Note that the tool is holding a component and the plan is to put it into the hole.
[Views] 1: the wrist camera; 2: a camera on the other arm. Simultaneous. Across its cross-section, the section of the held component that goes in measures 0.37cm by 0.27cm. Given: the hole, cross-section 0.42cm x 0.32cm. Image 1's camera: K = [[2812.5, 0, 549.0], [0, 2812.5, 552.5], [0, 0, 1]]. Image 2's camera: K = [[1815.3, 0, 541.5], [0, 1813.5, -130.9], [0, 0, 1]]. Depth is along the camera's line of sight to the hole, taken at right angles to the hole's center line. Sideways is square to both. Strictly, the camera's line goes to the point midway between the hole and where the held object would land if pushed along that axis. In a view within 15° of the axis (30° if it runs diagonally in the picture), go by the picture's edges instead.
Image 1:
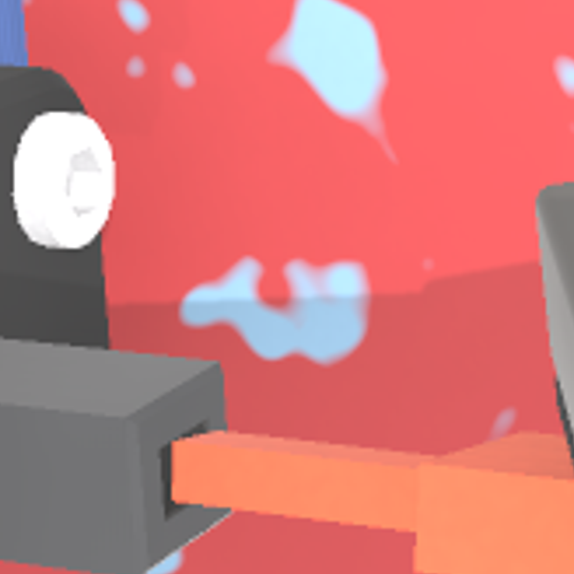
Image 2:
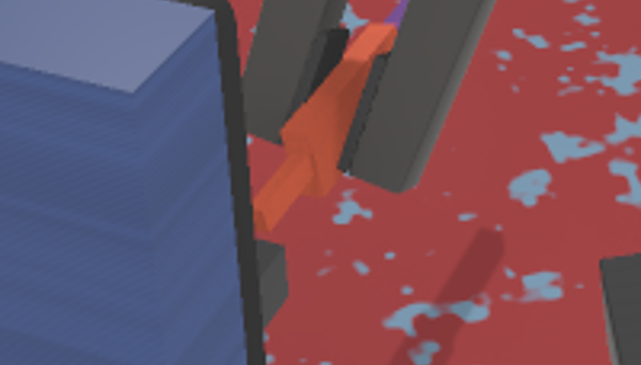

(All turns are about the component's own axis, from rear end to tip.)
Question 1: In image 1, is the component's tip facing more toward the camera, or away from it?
away
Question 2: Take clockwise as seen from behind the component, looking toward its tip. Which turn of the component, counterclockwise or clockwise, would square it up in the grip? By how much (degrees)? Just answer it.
22 degrees counterclockwise
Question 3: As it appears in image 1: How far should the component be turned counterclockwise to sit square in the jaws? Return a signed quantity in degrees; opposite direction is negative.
22
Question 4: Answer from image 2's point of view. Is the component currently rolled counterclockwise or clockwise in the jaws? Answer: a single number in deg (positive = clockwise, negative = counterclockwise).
-22
